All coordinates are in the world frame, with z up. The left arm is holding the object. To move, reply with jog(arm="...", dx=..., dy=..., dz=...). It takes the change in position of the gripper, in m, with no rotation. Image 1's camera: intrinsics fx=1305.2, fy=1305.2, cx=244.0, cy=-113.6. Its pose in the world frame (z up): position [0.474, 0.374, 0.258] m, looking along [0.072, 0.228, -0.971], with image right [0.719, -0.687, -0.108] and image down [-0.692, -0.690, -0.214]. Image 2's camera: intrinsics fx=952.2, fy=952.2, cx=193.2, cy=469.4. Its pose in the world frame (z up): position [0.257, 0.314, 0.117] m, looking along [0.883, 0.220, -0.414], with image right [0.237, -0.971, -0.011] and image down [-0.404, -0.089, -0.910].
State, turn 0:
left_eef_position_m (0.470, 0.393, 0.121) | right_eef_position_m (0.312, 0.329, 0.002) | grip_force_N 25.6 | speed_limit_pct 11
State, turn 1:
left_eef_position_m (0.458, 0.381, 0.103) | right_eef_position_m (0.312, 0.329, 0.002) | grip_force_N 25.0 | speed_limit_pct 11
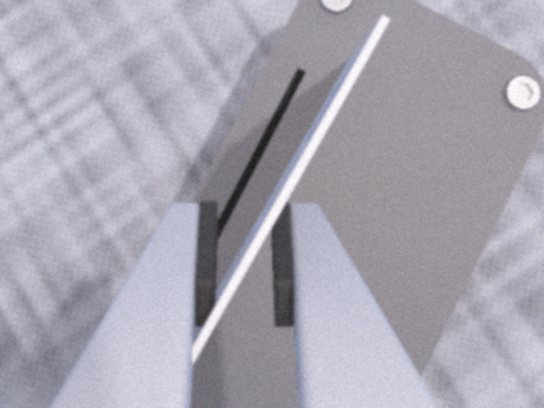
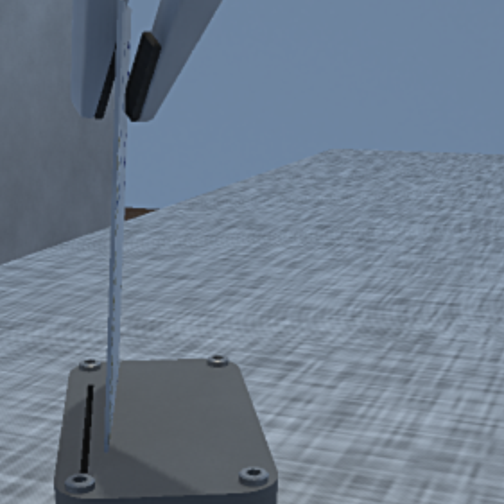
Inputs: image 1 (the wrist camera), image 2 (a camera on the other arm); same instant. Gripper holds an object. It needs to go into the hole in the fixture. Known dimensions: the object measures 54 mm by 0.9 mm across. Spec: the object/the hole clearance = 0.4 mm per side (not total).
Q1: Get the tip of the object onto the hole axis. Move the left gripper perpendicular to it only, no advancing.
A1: jog(arm="left", dx=-0.007, dy=0.004, dz=0.000)

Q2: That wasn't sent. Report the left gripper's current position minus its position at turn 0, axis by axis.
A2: (-0.012, -0.012, -0.018)

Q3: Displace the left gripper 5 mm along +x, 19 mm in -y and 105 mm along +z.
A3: jog(arm="left", dx=0.005, dy=-0.019, dz=0.105)

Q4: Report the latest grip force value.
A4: 25.0 N
